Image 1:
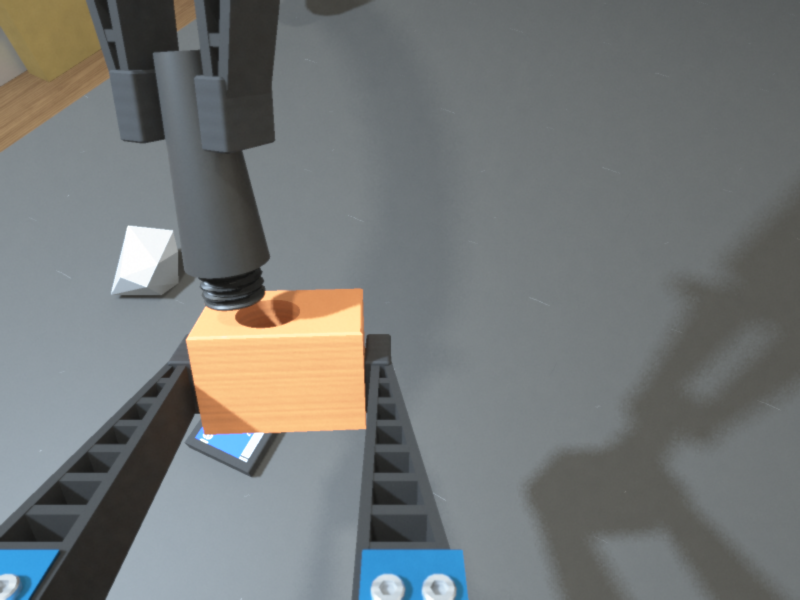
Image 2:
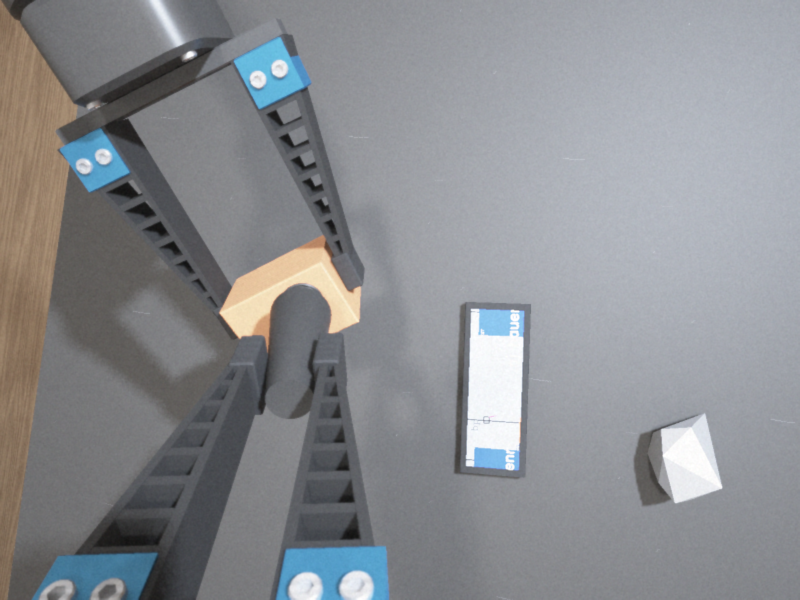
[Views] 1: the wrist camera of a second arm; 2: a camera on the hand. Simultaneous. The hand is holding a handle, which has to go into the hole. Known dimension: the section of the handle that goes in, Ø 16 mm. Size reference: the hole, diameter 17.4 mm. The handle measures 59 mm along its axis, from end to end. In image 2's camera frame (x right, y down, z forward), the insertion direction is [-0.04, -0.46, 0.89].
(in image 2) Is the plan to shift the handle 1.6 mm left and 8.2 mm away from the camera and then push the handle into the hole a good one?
Not yet. Swing the handle's rear end 3° left and 2° away from the camera, pivoting on its tip. Then make that move, and slide it straight in.
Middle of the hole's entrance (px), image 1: x=267, y=313
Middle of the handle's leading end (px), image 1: x=235, y=298
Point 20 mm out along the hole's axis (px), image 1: x=259, y=243
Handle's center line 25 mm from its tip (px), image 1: x=216, y=204
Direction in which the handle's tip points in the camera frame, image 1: [0.06, 0.90, 0.42]
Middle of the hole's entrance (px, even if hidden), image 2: x=296, y=311
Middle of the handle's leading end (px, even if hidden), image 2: x=302, y=301
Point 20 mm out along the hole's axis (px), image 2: x=288, y=338
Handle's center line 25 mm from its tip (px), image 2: x=298, y=336
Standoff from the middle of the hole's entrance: 6.8 mm
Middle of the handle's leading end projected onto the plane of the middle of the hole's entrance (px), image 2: x=304, y=293
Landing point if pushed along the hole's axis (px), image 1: x=238, y=322
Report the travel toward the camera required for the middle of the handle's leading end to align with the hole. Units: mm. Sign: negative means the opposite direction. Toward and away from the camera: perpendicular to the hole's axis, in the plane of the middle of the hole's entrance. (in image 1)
-3.1
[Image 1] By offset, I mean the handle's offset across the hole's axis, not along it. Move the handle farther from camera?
Yes
